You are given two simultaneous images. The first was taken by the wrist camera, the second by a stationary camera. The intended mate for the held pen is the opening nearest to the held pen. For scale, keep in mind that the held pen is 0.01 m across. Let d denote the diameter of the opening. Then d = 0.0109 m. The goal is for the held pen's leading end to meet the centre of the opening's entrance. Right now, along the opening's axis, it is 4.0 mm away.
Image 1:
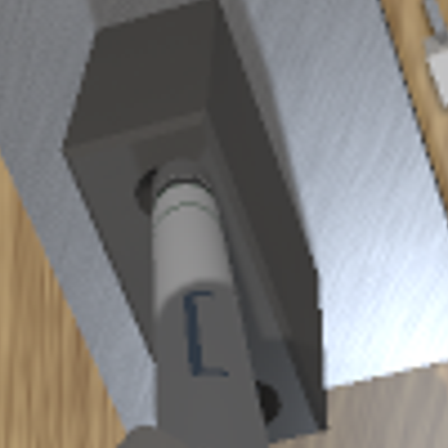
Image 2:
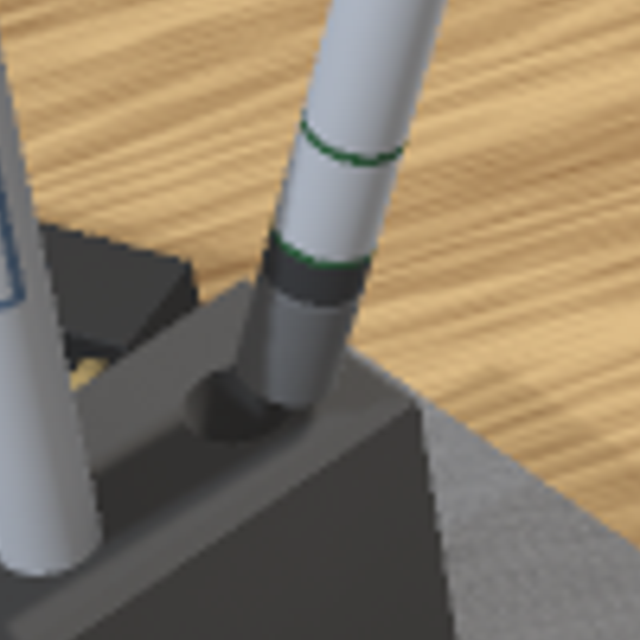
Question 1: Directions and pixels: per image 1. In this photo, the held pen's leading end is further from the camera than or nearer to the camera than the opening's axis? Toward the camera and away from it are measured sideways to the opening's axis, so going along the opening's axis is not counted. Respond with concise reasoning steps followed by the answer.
Image 1: leading end at (182,187), opening at (166,194)
Image 2: leading end at (283,377), opening at (238,403)
Let g be the gap along the axis, d the offset away from image 1's camera, and s the offset to the right in image 1
s ≈ 2.5 mm
In image 1 it looks -1.5 mm out along the axis: 0.54 g + 0.84 d - 0.01 s = -1.5
In image 2 it looks 1.7 mm out along the axis: 0.73 g - 0.08 d - 0.67 s = 1.7
Solving: g = 4.1 mm, d = -4.4 mm
=> nearer

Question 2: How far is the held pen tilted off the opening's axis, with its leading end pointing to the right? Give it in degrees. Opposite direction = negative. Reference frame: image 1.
-3

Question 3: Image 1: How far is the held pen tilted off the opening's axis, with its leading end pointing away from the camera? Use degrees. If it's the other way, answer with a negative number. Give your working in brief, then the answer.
If it were straight, the held pen would be seen about 32° from end-on
It's seen about 13° from end-on
Its tail end leans 32 - 13 = 19° nearer to the camera, so its leading end points further from the camera
=> 19
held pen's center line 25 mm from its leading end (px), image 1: (187,227)
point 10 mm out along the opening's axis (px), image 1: (162,227)
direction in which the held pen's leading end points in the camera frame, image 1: [-0.03, -0.07, 1.00]
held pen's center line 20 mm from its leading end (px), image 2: (328,219)
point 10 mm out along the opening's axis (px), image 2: (224,327)
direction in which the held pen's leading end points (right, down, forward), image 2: [-0.27, 0.77, 0.57]
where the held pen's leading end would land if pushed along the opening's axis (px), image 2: (289,408)
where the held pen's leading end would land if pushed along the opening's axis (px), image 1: (184,174)
